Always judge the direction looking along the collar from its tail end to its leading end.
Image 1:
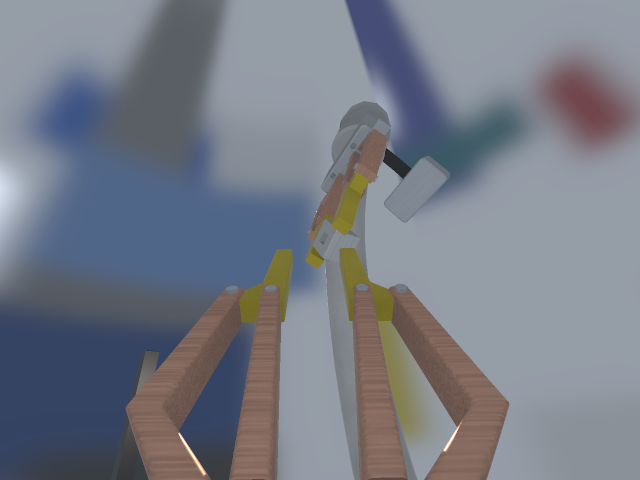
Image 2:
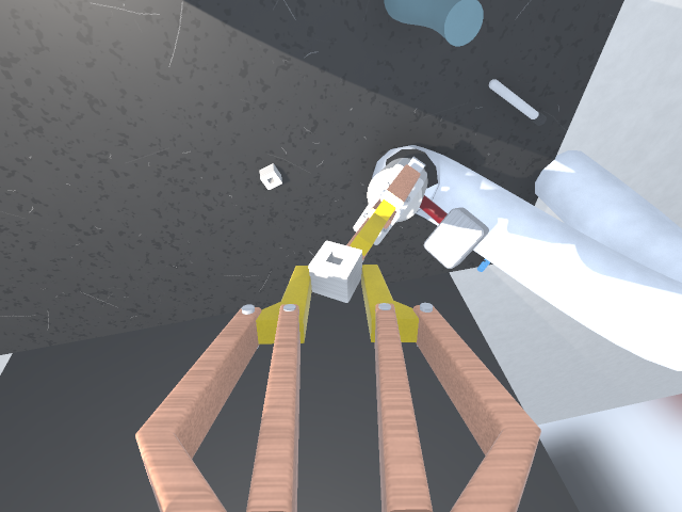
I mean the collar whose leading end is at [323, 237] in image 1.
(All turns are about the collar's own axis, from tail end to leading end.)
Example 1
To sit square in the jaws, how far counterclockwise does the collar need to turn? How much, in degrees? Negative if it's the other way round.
25
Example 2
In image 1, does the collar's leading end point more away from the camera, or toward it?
toward
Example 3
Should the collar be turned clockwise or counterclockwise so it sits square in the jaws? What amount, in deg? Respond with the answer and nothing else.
counterclockwise, 25°
